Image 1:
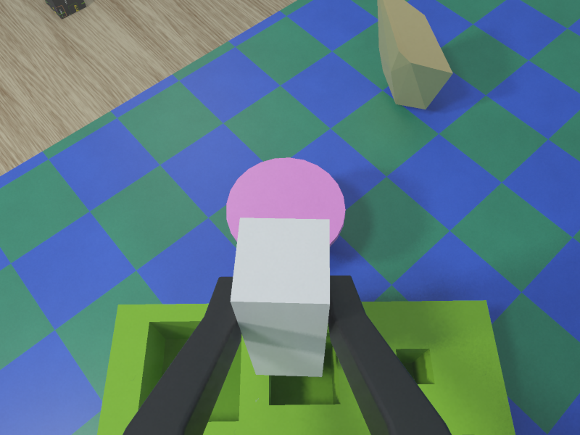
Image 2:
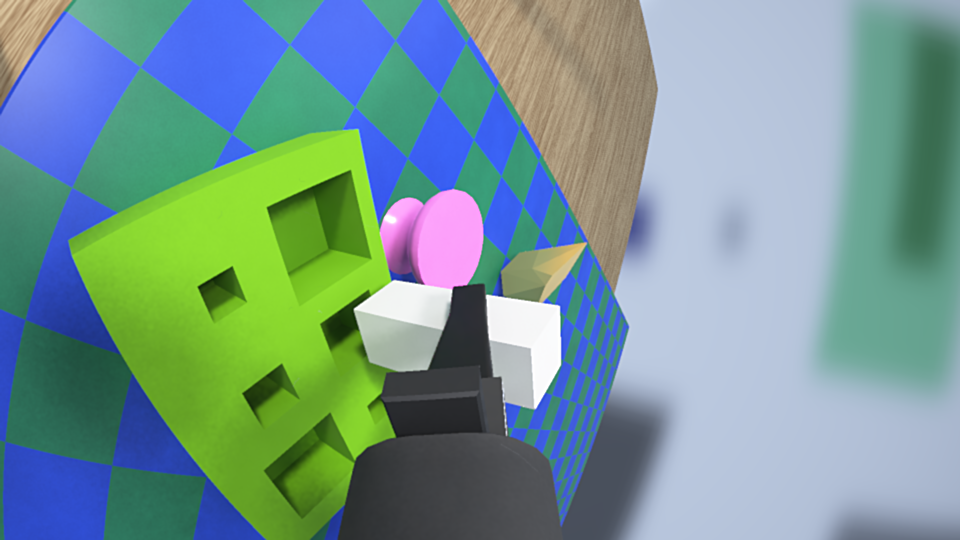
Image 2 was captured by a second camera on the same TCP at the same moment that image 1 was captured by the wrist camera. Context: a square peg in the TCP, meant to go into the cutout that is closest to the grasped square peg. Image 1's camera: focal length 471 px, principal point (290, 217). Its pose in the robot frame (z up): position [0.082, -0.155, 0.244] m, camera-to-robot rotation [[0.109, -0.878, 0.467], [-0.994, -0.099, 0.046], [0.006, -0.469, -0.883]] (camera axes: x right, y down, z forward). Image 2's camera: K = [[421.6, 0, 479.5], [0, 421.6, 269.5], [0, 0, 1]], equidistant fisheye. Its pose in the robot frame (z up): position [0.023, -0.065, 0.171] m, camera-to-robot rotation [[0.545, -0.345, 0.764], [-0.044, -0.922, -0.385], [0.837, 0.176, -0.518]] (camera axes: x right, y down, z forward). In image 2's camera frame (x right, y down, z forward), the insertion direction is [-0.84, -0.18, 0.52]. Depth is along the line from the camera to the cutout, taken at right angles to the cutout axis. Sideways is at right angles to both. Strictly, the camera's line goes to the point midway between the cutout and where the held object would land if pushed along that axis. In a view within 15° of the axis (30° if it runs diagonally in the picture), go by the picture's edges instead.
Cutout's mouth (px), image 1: (303, 367)
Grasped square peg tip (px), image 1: (290, 343)
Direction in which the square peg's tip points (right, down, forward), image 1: [0.03, 0.54, 0.84]
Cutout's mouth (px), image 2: (354, 333)
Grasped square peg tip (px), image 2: (381, 320)
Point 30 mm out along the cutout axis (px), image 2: (403, 353)
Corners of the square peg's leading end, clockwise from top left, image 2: (353, 309), (393, 280), (405, 330), (369, 362)
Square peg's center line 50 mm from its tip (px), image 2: (483, 344)
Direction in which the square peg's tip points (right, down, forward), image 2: [-0.87, -0.11, 0.47]
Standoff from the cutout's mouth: 12.2 mm
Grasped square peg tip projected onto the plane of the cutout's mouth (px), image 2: (362, 314)
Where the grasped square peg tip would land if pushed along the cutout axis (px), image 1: (290, 349)

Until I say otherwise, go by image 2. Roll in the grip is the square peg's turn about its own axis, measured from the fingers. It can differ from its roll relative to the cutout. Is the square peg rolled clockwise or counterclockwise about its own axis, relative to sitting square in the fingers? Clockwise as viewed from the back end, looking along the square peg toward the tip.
Clockwise

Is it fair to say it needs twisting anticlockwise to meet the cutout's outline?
Yes

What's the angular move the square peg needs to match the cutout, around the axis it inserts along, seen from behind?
3 degrees counterclockwise

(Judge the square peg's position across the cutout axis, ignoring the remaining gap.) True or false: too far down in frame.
False

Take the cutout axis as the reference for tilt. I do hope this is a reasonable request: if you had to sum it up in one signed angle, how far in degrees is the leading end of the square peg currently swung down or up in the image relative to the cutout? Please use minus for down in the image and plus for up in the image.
-5°

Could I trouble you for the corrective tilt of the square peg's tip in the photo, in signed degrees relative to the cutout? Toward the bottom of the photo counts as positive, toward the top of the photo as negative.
-5°

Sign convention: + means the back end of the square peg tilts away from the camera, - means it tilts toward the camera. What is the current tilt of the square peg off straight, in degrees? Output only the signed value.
+2

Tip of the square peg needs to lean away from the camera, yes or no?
Yes

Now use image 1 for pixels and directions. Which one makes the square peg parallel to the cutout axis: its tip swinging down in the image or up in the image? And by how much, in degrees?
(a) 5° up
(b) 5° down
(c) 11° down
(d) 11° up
a

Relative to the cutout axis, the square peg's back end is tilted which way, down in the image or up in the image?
Up
